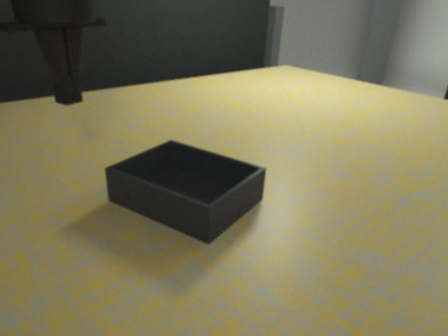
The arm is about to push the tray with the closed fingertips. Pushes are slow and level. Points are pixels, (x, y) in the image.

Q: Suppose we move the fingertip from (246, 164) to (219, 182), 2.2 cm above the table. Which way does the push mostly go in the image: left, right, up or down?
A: left

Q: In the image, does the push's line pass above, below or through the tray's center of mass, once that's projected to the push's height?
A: Below it

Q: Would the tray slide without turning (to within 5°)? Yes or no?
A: No
